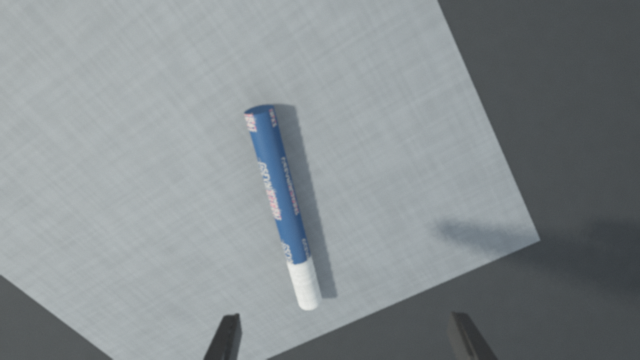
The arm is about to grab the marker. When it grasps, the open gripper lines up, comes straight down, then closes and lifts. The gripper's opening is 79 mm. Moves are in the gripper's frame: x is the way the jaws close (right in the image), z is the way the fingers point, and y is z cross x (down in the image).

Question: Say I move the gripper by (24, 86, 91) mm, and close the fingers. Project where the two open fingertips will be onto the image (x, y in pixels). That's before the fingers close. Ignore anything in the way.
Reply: (310, 306) and (424, 305)

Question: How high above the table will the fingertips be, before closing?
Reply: 10 mm

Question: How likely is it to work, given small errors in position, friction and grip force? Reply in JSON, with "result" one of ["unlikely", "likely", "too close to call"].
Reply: {"result": "unlikely"}

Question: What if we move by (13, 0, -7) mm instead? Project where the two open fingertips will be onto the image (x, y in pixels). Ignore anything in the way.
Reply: (273, 337) and (488, 335)

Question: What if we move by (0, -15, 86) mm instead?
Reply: (264, 181) and (406, 180)

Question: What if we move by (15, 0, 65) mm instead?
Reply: (291, 224) and (440, 223)
